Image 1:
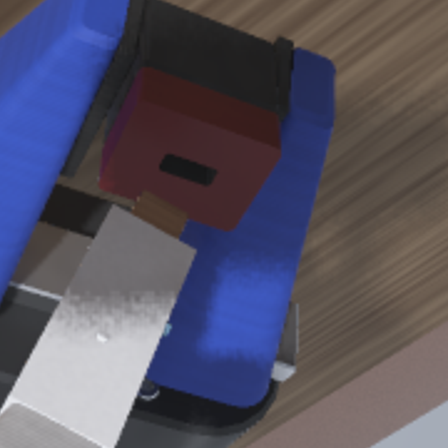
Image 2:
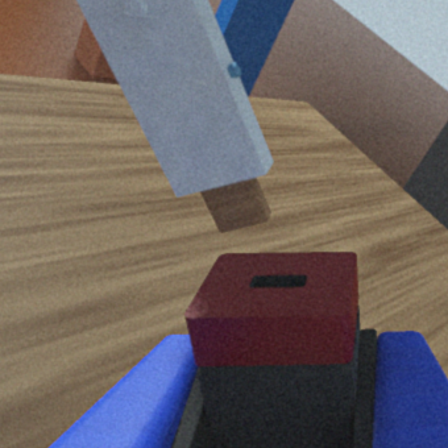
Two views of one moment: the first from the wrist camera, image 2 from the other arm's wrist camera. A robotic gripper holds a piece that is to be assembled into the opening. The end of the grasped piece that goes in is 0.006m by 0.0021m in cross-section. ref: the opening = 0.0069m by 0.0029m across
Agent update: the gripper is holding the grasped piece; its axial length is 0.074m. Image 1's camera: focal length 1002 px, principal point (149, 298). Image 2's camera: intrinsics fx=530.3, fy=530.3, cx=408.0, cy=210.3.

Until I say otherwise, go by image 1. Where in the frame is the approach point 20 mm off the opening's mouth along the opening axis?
(184, 290)

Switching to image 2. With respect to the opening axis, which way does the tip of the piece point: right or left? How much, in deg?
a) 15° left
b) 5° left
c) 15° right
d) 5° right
c

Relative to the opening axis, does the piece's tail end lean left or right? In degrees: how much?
left, 15°

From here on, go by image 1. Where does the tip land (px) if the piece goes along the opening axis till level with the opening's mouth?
(165, 162)

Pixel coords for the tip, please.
(163, 207)

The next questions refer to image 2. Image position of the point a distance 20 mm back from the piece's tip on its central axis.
(168, 53)

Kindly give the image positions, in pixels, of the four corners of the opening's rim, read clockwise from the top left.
(253, 275), (308, 274), (304, 287), (247, 288)

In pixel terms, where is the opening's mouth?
(278, 281)

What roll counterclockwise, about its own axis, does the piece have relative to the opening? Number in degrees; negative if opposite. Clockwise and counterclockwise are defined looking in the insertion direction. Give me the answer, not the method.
-1

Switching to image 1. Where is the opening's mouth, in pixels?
(188, 170)

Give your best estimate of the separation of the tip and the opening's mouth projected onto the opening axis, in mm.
8.0 mm

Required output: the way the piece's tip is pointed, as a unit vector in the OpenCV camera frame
[0.29, -0.65, 0.70]

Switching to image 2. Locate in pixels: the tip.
(246, 223)

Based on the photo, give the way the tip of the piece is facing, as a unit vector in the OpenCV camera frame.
[0.26, 0.86, 0.43]

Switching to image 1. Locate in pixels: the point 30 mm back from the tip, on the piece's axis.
(73, 395)

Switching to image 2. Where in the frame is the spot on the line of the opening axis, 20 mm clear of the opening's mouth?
(259, 122)

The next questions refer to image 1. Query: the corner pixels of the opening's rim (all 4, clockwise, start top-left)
(166, 152), (219, 170), (209, 187), (157, 169)

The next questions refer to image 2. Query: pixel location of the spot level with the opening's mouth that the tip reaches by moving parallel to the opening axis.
(254, 282)

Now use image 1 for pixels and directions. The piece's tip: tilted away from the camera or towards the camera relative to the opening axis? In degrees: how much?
away, 4°

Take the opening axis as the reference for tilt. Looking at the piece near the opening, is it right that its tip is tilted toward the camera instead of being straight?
No

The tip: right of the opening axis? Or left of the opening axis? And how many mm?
left, 2.7 mm

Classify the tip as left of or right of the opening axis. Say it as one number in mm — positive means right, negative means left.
-2.7
